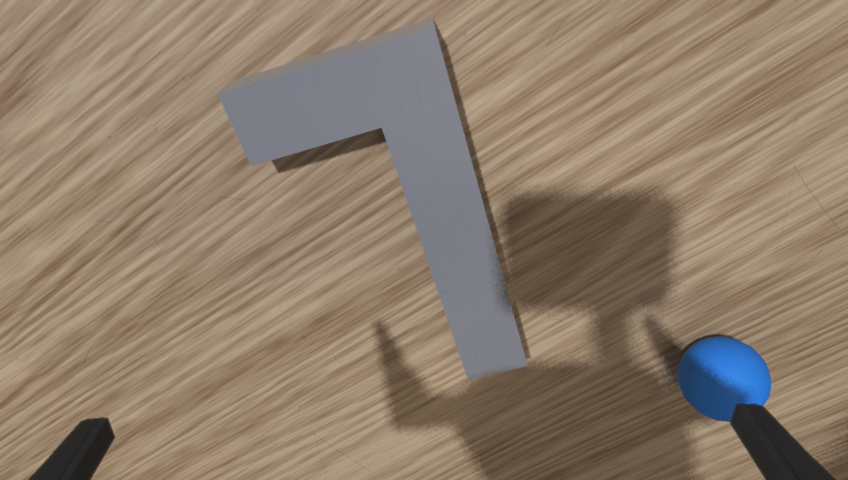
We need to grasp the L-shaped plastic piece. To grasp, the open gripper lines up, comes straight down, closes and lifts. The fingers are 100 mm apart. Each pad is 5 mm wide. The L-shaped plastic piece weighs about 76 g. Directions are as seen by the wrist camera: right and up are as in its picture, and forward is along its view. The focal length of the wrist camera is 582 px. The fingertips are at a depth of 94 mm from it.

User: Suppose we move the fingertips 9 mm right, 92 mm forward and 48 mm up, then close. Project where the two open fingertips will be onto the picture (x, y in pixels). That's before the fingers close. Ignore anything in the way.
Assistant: (293, 182) and (606, 176)

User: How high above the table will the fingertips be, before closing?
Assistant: 30 mm

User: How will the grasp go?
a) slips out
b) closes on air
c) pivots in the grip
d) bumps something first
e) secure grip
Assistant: b

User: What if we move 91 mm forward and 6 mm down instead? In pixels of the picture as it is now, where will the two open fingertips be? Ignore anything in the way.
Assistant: (265, 352) and (581, 345)

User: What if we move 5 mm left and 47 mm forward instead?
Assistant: (196, 364) and (609, 355)

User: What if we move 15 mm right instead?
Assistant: (205, 426) and (824, 412)
